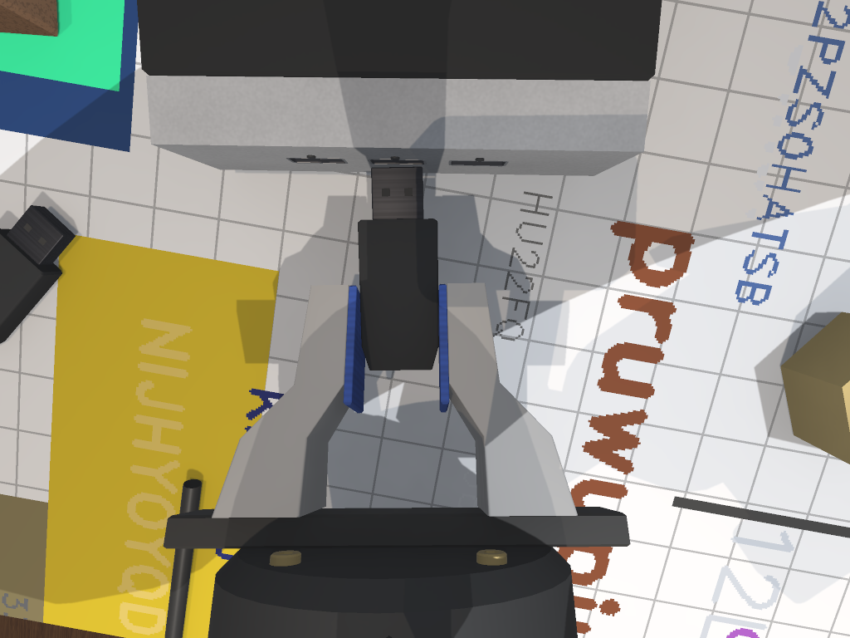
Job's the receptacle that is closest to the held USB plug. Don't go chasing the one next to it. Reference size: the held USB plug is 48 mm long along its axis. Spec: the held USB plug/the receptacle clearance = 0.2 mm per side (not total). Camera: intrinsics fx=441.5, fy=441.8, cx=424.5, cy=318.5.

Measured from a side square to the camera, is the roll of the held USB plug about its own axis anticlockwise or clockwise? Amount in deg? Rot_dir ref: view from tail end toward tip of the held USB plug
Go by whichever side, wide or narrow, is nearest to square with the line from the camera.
Anticlockwise, 4°
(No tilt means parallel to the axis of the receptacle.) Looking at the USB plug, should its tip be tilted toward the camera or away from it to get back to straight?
toward
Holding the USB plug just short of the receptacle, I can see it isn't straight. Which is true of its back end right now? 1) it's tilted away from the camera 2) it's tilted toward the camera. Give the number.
2
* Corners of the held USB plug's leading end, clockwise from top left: (370, 167), (422, 166), (423, 170), (373, 171)
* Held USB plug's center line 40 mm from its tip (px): (400, 336)
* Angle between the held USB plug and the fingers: 25°
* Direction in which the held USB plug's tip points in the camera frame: [-0.01, -0.99, -0.11]
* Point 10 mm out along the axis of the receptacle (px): (396, 205)
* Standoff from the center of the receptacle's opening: 0.2 cm
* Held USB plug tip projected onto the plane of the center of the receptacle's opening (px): (397, 162)
